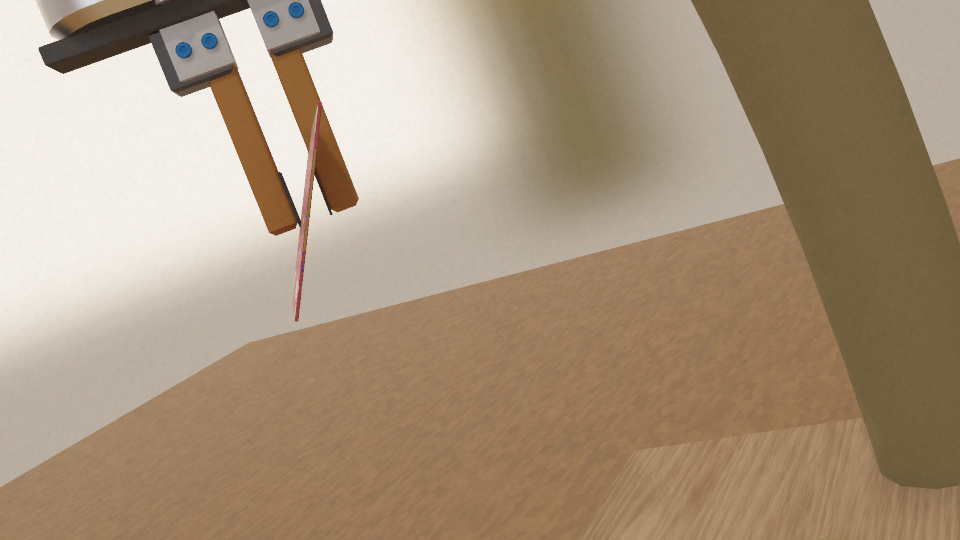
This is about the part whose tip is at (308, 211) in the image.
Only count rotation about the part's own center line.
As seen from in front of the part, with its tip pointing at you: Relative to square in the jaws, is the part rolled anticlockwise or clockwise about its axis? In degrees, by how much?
28° clockwise

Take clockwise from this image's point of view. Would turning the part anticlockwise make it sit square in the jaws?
yes

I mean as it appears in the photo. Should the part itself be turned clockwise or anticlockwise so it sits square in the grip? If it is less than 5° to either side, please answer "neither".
anticlockwise

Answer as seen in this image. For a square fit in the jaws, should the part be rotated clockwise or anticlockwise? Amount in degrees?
28° anticlockwise
